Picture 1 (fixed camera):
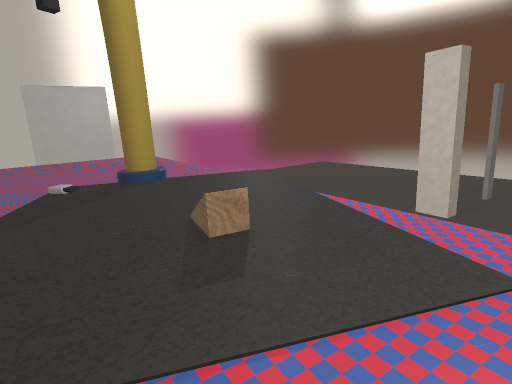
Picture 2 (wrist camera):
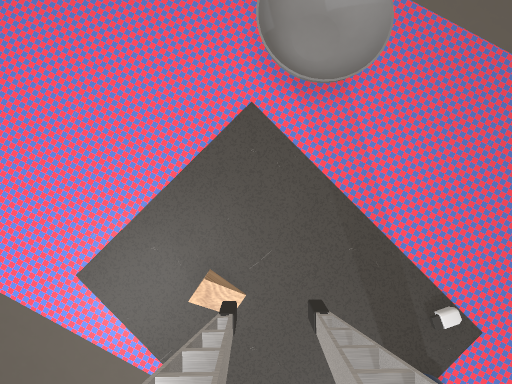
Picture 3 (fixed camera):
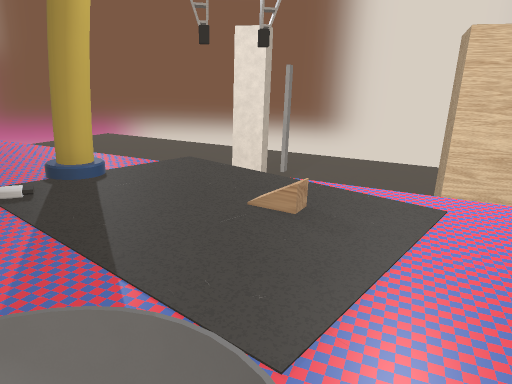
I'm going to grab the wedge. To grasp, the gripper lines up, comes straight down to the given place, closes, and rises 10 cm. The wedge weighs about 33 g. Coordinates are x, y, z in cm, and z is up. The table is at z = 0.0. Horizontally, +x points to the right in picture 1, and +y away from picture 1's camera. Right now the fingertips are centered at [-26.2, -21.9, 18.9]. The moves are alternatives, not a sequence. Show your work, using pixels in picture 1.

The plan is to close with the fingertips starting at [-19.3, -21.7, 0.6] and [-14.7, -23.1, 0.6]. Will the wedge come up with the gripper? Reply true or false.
Open fingertips: [188, 228] and [238, 231]
Their height above the table: 0.6 cm
Way in: clear.
The fingers overlap it by 3.3 cm from their tips.
They meet a corner or a slope.
That's too steep for friction to hold.
Answer: false

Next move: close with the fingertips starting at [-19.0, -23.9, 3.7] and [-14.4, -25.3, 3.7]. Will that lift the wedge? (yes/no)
Open fingertips: [181, 199] and [238, 200]
Their height above the table: 3.7 cm
Way in: clear.
Between the pads: nothing. They close 1.1 cm to the side of it.
Answer: no
